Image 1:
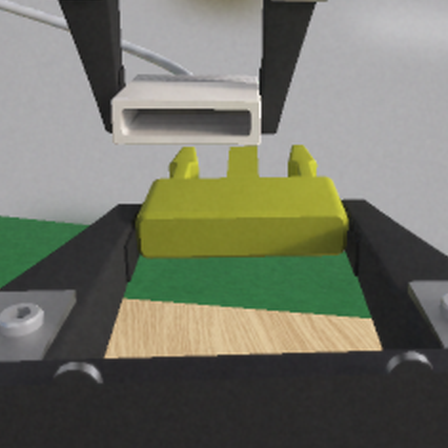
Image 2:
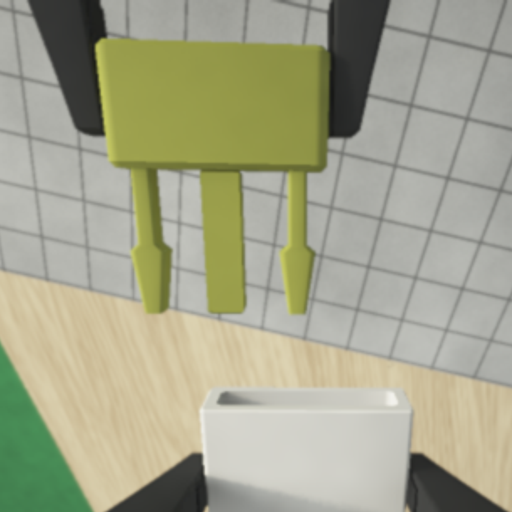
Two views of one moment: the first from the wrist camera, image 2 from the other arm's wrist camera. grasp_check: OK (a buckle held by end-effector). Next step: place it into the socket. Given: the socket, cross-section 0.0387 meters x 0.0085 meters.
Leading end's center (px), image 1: (243, 157)
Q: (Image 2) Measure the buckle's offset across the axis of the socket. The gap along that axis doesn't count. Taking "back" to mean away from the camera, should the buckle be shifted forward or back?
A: forward
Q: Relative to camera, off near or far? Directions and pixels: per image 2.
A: Far
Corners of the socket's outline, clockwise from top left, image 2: (221, 391), (392, 391), (399, 405), (215, 405)
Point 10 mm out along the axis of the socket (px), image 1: (183, 131)
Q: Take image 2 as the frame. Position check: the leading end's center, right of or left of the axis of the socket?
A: Left
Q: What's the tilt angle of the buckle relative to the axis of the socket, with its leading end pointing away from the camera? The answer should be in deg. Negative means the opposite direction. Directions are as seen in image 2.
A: 0
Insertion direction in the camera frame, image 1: [-0.03, -0.26, 0.97]
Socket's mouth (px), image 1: (186, 122)
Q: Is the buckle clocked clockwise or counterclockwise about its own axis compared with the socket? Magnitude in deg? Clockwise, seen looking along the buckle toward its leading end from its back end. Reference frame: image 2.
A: Counterclockwise, 1 deg
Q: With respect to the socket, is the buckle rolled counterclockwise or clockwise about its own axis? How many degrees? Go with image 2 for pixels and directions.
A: Counterclockwise, 1 deg
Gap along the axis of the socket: 18.0 mm
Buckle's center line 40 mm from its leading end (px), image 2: (218, 98)
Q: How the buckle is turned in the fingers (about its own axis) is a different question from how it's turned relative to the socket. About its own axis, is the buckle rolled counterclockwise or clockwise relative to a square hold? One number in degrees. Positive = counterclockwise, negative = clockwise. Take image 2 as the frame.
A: 0
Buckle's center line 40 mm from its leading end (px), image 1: (242, 219)
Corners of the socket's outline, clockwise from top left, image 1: (120, 108), (251, 109), (251, 136), (121, 135)
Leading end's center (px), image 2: (227, 310)
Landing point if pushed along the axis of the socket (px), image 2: (232, 389)
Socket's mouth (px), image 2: (307, 398)
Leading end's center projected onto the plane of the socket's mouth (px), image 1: (243, 139)
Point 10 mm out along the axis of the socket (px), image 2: (307, 354)
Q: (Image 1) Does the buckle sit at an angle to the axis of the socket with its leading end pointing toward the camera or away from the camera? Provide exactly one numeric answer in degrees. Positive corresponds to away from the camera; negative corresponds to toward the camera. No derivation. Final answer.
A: -1
